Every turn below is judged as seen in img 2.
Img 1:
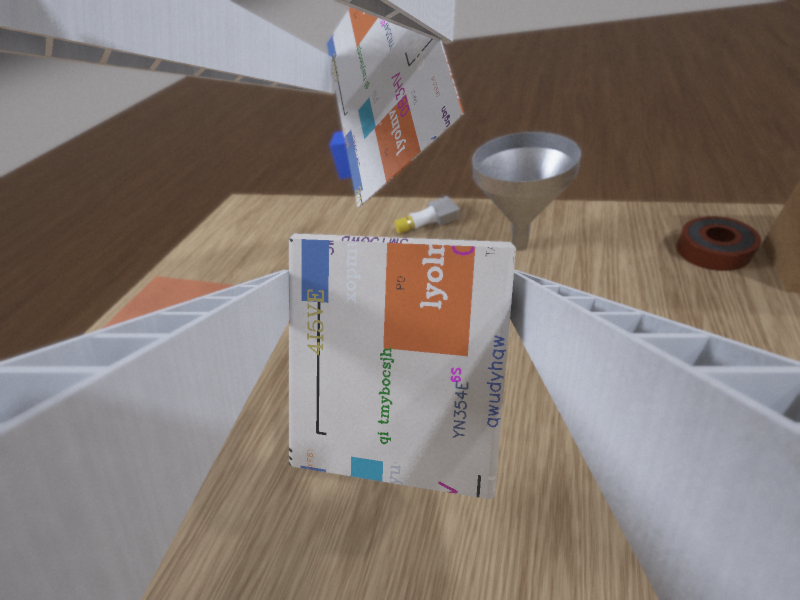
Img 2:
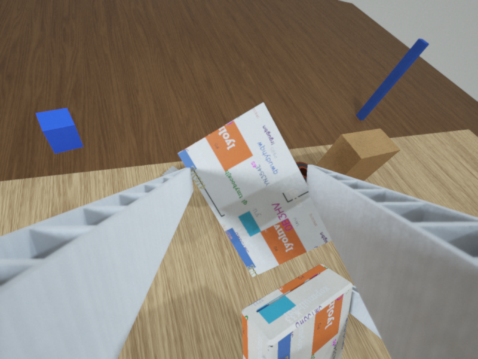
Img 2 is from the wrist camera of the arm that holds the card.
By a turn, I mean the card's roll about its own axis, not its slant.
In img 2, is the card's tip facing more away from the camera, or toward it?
away

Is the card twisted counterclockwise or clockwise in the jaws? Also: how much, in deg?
clockwise, 2.0 degrees

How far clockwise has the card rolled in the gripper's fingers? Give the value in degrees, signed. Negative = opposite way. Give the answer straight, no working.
+2.0
